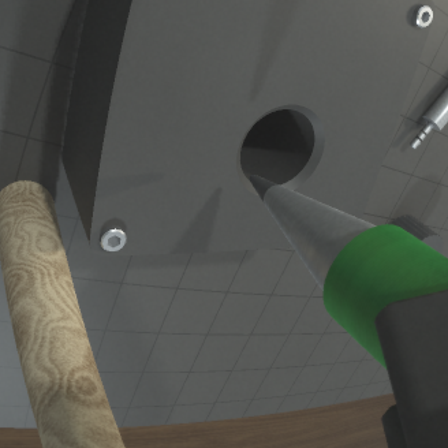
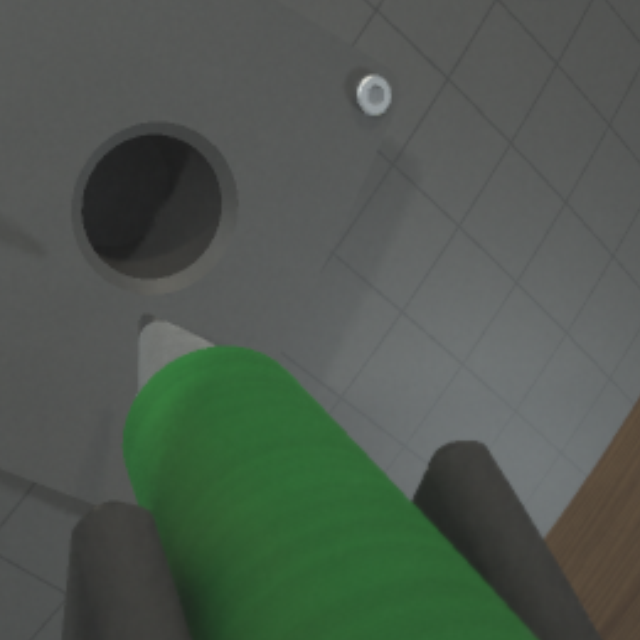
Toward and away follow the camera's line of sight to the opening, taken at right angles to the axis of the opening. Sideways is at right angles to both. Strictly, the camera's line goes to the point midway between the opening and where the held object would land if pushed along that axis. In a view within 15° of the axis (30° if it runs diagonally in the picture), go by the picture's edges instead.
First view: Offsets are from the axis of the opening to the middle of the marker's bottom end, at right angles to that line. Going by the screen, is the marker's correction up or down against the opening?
The correction is up on the screen.
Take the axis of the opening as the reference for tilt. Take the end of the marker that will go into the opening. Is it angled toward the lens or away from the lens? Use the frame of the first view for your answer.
Away from the lens
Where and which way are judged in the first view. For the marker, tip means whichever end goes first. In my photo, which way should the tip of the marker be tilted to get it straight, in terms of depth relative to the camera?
Toward the camera
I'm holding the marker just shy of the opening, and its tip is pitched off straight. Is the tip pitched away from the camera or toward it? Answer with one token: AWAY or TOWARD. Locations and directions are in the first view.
AWAY
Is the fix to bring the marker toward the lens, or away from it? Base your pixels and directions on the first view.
Away from the lens, 11.1 mm.
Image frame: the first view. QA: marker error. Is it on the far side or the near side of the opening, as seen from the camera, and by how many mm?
Near side, 11.1 mm
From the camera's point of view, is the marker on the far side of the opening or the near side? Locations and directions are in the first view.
The near side
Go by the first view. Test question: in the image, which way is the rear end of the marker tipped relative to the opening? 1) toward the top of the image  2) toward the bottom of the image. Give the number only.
1
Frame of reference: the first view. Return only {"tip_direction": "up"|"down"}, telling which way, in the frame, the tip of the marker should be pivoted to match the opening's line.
{"tip_direction": "up"}
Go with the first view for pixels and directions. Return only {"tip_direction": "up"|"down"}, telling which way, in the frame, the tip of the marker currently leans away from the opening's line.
{"tip_direction": "down"}
